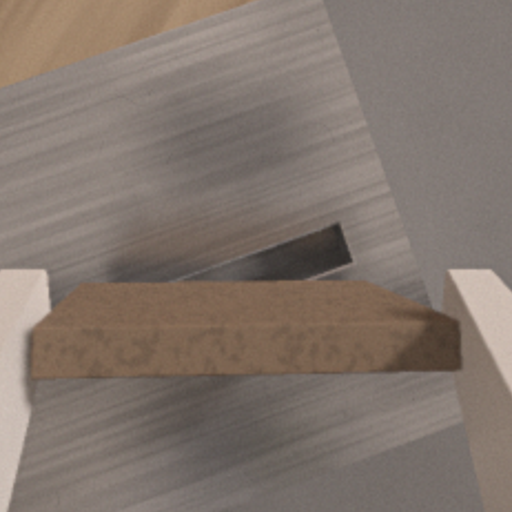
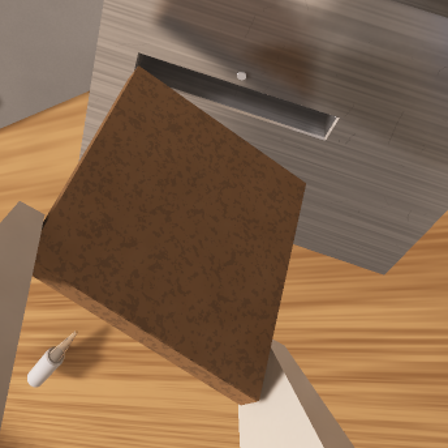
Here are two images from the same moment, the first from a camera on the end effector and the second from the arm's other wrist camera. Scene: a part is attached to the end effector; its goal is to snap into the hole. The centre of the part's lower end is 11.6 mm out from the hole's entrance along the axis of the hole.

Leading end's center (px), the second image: (218, 130)
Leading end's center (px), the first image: (224, 298)
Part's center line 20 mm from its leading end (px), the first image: (233, 315)
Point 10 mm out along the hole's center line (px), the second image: (225, 127)
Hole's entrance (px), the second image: (232, 97)
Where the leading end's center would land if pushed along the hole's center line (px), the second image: (227, 96)
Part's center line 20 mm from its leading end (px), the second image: (190, 203)
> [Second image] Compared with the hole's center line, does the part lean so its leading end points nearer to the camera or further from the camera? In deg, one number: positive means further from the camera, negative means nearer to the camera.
-2
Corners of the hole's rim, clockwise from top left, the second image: (139, 54), (336, 118), (324, 139), (134, 76)
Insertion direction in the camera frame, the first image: [-0.02, 0.11, 0.99]
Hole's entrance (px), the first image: (218, 289)
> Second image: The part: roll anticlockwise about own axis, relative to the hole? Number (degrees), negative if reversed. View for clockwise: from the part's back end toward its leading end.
-19
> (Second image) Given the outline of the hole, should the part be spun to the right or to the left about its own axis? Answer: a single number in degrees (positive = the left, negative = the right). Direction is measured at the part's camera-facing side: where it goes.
19
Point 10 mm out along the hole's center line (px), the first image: (217, 300)
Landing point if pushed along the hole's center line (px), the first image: (225, 285)
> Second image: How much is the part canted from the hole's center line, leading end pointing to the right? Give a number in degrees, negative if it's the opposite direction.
5
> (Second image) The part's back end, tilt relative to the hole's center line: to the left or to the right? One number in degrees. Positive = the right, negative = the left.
-5
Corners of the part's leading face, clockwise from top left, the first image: (81, 283), (364, 279), (365, 312), (80, 316)
